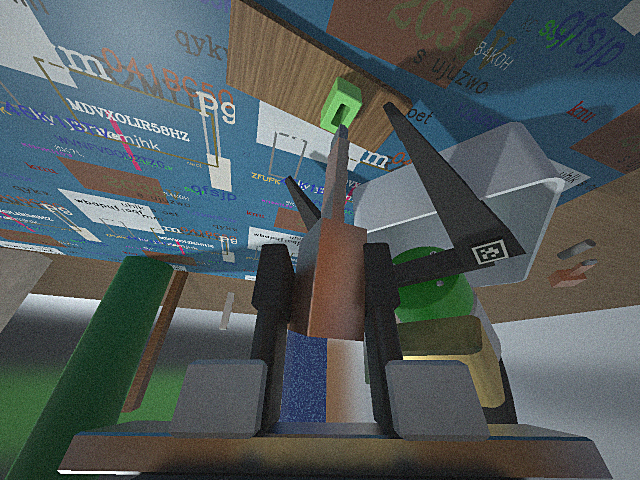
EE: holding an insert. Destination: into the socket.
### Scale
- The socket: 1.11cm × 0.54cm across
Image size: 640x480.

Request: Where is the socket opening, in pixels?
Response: (340, 116)
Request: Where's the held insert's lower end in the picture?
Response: (340, 129)
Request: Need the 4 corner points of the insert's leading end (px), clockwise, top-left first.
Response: (340, 123), (345, 125), (339, 134), (335, 132)
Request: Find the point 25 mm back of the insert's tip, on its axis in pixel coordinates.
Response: (335, 174)
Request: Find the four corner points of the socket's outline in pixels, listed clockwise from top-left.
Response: (341, 102), (351, 108), (339, 128), (330, 123)
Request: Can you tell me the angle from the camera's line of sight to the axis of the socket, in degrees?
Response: 30°
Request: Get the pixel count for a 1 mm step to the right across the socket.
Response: 2.1
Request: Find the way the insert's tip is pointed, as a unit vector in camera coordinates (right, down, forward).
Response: [0.11, -0.93, 0.36]
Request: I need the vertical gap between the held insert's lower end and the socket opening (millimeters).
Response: 14.2 mm
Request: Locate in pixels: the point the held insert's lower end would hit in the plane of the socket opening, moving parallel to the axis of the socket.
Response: (339, 111)
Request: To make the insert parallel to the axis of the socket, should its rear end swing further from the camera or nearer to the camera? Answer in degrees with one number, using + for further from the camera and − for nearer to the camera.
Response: -8
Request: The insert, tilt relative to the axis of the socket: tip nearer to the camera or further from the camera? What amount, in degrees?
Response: Nearer, 8°
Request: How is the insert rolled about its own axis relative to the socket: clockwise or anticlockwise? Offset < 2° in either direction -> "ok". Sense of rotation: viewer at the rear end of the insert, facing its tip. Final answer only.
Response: Anticlockwise
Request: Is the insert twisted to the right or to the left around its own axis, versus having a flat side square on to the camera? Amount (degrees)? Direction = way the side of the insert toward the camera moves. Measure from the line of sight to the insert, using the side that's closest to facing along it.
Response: Right, 21°
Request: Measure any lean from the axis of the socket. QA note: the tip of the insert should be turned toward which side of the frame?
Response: Left
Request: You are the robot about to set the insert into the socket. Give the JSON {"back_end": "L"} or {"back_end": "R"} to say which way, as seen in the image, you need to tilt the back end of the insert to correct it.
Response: {"back_end": "R"}
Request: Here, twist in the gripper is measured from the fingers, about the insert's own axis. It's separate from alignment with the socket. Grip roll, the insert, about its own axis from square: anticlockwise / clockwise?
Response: Clockwise
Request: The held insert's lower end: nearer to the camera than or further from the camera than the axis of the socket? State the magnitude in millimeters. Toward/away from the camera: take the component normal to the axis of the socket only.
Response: Nearer, 2.4 mm
